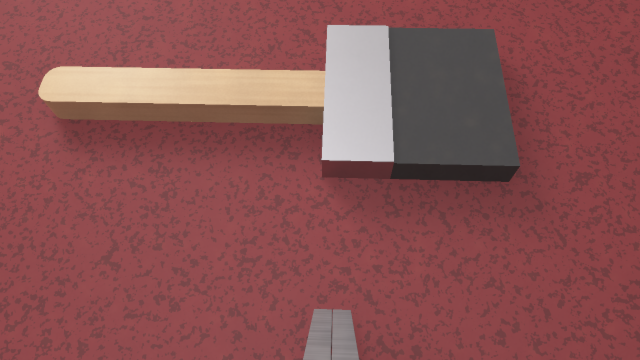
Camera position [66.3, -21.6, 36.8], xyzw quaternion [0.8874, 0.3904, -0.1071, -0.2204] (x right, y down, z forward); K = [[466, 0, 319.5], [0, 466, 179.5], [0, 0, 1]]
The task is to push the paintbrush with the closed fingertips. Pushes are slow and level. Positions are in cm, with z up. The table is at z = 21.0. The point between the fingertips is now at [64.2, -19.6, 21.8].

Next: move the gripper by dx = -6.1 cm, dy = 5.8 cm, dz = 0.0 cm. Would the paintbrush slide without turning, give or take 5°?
Yes
